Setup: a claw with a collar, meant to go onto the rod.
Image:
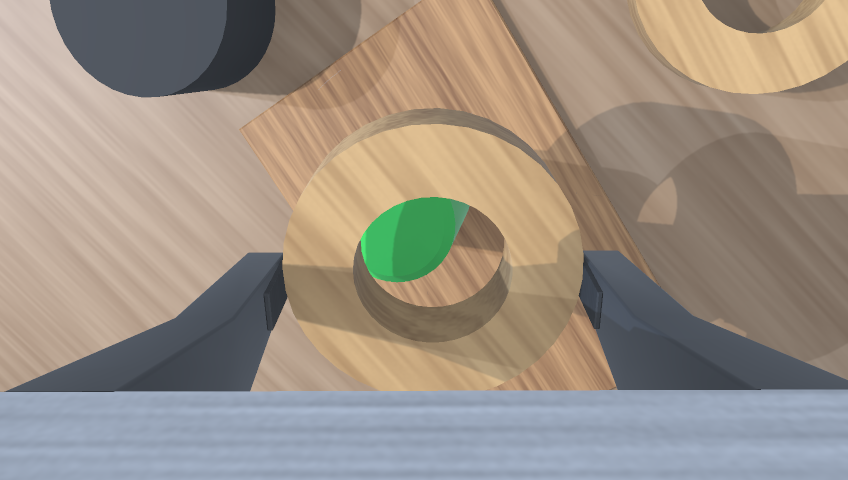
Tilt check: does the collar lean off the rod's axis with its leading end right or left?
left
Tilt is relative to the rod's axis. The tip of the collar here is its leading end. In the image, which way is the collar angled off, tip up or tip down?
Tip up
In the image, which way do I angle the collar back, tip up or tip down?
Tip down
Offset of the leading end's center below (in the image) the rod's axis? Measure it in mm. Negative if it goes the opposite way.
1.1
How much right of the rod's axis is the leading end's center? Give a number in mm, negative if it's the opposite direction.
9.7
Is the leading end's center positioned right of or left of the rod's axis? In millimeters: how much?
9.7 mm right
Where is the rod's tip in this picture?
(391, 225)
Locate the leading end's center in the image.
(432, 243)
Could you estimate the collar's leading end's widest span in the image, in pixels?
269
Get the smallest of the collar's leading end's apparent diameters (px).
250
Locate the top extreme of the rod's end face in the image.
(390, 172)
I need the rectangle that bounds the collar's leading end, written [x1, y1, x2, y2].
[298, 108, 567, 359]
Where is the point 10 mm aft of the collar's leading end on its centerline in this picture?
(432, 264)
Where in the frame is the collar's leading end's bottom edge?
(431, 359)
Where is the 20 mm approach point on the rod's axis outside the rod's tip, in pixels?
(366, 254)
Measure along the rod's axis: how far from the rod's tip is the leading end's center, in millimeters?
7.4 mm
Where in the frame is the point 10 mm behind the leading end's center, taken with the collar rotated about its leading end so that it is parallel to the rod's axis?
(423, 258)
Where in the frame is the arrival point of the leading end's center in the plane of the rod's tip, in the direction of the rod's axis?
(438, 232)
